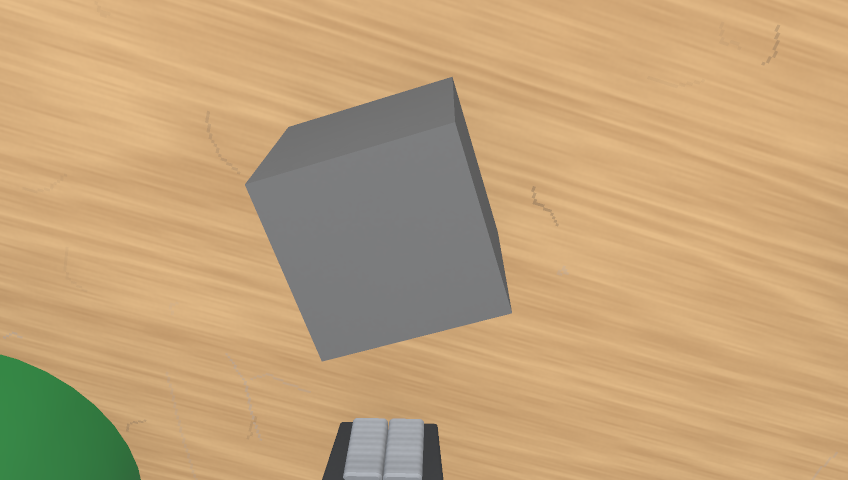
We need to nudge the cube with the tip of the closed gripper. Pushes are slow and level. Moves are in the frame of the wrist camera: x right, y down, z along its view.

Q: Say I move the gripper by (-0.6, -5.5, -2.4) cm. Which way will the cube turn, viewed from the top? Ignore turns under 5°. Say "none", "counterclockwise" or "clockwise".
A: clockwise
